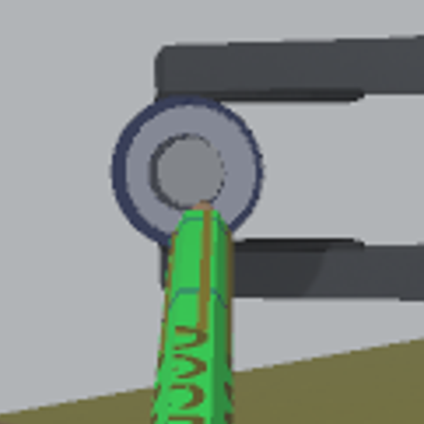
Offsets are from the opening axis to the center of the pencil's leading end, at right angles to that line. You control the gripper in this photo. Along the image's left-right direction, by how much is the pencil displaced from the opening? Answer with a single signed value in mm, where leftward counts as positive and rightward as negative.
-2.6 mm

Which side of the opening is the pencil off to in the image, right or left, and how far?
Right, 2.6 mm

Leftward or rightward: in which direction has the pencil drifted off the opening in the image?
Rightward

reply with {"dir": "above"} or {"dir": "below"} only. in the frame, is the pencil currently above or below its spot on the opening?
{"dir": "below"}

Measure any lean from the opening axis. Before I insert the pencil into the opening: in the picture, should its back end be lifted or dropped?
Lifted

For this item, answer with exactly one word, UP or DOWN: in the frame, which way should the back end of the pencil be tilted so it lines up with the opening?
UP

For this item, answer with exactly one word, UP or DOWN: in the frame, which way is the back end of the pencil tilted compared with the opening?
DOWN
